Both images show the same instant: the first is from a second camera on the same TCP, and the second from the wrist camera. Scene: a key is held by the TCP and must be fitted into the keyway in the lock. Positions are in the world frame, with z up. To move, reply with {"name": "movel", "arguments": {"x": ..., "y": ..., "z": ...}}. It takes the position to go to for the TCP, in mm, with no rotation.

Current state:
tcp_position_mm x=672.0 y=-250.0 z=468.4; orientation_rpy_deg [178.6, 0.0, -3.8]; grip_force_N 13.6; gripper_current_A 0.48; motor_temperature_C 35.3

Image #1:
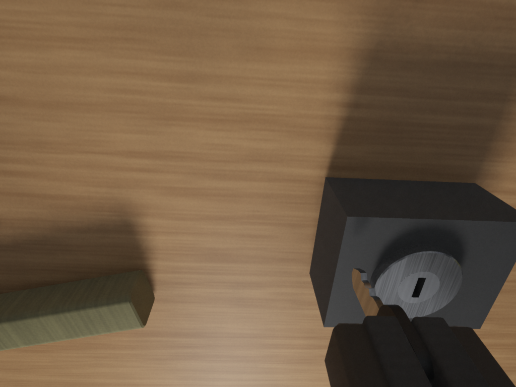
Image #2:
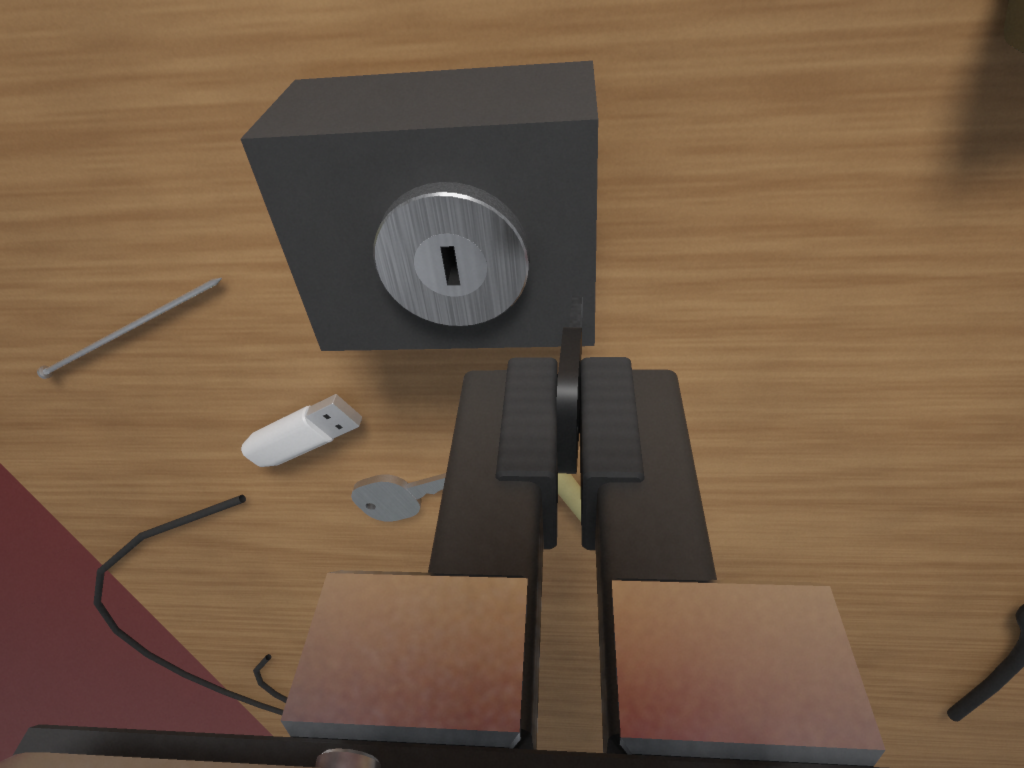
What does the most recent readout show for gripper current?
0.48 A
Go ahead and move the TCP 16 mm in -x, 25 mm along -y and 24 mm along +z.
{"name": "movel", "arguments": {"x": 656.0, "y": -275.0, "z": 492.4}}
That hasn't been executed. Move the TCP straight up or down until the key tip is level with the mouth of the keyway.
{"name": "movel", "arguments": {"x": 672.0, "y": -250.0, "z": 466.3}}
